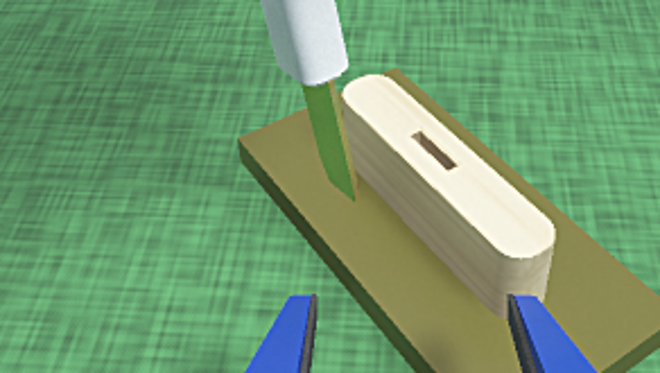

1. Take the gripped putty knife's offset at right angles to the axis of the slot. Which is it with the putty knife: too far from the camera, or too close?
Too close to the camera, 18.4 mm.
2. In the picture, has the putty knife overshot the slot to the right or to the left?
It has overshot to the left.
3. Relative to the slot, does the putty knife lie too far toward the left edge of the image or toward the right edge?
It lies too far toward the left edge.
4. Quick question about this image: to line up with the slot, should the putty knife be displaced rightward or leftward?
It should be displaced rightward.
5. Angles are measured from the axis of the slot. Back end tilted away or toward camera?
away
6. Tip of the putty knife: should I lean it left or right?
Left.
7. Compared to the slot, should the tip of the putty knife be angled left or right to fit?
Left.
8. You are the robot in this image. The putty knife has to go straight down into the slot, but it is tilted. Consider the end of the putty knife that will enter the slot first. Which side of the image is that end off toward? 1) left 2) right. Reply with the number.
2
